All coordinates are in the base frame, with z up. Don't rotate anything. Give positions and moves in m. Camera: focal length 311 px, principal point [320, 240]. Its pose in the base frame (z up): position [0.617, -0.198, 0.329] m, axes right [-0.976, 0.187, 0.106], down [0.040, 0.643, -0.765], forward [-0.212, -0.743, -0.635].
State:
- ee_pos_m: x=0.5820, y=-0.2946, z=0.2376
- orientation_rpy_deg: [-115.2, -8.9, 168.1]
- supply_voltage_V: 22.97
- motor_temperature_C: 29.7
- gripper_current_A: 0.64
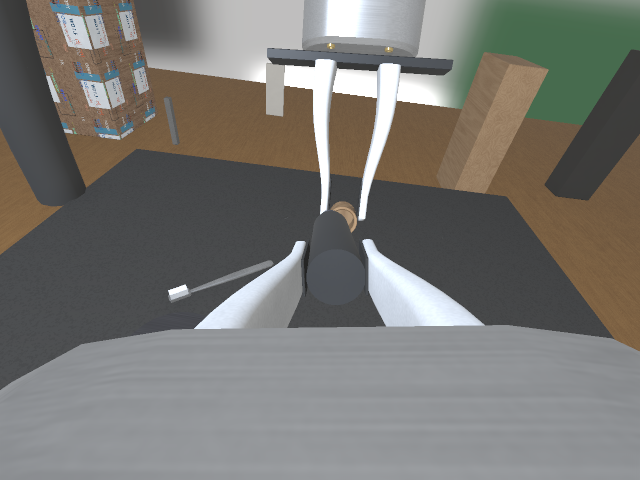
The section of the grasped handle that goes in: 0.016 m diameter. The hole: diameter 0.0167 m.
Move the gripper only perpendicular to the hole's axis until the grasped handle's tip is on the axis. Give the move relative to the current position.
x=-0.0080, y=0.0030, z=-0.0006
